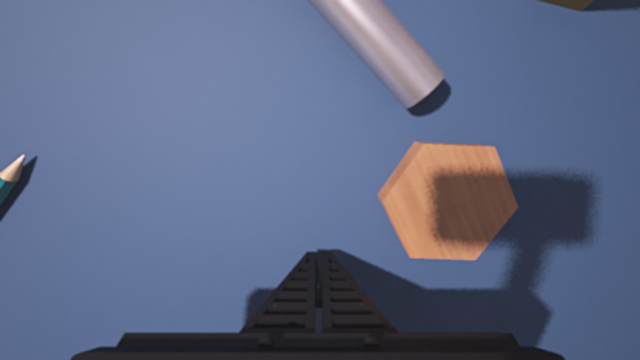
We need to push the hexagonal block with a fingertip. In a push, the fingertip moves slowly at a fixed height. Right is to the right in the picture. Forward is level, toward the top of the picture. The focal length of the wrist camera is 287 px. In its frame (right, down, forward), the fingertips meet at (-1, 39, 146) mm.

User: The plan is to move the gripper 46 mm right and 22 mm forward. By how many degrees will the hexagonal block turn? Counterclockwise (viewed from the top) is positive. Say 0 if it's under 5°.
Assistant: 0
